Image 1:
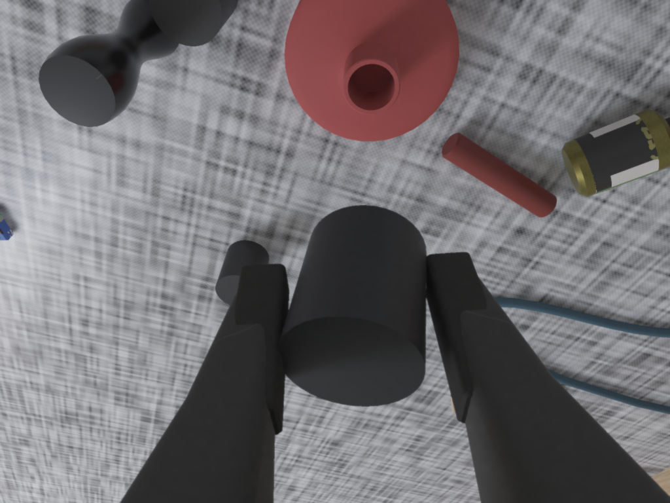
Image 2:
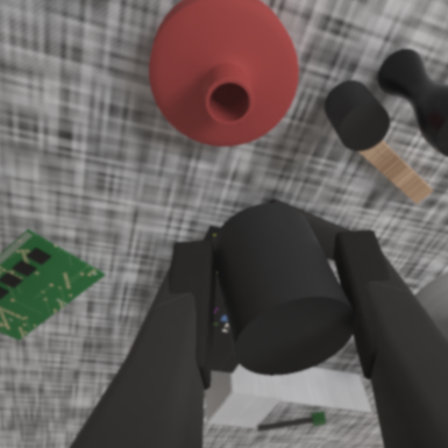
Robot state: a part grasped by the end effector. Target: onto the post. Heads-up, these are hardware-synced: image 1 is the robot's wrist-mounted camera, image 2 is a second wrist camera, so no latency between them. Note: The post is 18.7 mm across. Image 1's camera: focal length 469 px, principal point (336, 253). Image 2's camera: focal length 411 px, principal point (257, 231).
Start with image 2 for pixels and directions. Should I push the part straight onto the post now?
Not yet. Swing the part's rear end 6 degrees left, pivoting on its leading end. Shift the part 2 mm left. Then guide it straight on.
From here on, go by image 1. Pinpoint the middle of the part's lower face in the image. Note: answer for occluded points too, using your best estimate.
(367, 252)
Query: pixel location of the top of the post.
(371, 87)
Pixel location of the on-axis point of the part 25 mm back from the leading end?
(351, 356)
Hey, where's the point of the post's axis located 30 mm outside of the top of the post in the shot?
(372, 131)
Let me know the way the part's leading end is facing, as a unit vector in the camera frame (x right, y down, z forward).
[0.15, -0.66, 0.74]
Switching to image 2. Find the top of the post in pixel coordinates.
(229, 102)
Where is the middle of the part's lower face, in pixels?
(262, 243)
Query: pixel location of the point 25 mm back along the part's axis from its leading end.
(293, 331)
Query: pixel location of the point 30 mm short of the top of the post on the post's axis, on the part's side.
(236, 141)
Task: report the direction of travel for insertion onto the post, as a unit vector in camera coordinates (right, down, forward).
[-0.13, -0.65, 0.75]
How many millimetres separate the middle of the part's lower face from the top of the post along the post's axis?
80 mm
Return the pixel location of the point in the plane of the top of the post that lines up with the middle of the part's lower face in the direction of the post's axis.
(233, 100)
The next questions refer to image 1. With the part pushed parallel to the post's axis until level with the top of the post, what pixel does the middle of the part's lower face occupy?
(366, 89)
